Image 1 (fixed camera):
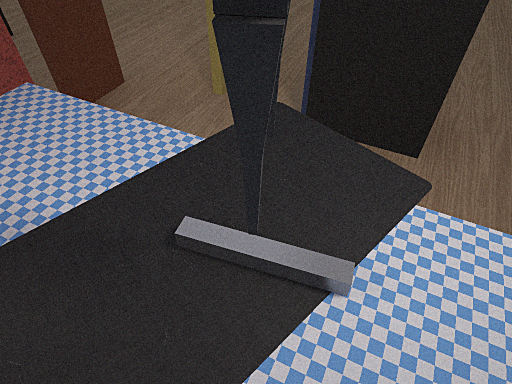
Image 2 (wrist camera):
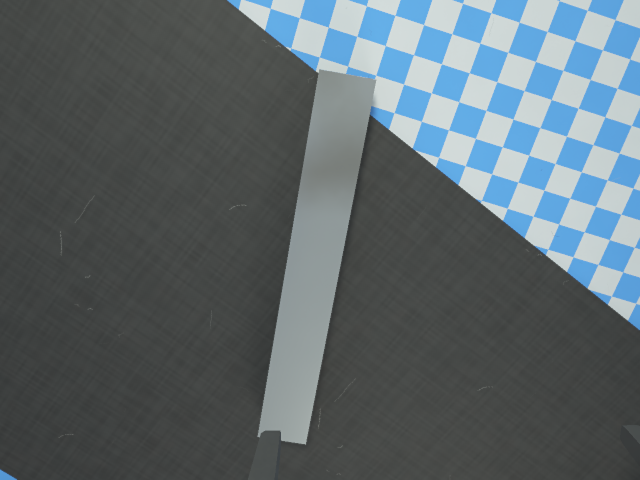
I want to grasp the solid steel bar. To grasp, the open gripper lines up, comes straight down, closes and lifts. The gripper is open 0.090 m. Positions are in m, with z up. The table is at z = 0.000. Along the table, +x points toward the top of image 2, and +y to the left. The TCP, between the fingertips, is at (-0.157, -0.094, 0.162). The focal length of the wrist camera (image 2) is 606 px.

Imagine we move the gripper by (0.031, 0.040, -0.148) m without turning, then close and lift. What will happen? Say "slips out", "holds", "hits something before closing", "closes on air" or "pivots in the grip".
pivots in the grip
